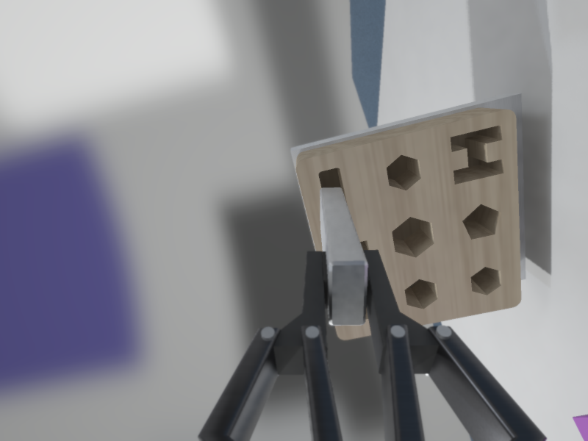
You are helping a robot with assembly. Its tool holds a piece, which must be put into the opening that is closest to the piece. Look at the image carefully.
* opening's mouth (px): [333, 189]
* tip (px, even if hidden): [330, 208]
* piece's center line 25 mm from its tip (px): [333, 221]
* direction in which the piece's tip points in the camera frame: [0.04, -0.36, 0.93]

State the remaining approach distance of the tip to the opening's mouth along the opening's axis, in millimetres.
Hard to tell from this far: about 9 to 36 mm. A closer look would help.
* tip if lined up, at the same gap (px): [336, 199]
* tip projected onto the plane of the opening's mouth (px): [327, 198]

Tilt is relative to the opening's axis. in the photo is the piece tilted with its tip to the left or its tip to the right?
right

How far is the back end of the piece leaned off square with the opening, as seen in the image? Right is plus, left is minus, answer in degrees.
-2°

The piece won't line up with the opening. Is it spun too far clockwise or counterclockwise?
It's spun 12° too far clockwise.

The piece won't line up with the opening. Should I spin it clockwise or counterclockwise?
Spin it 12° counterclockwise.

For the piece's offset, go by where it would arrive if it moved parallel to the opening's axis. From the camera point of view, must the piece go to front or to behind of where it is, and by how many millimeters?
To front, 4.8 mm

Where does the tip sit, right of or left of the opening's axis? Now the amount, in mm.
5.5 mm left

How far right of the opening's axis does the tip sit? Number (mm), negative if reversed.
-5.5
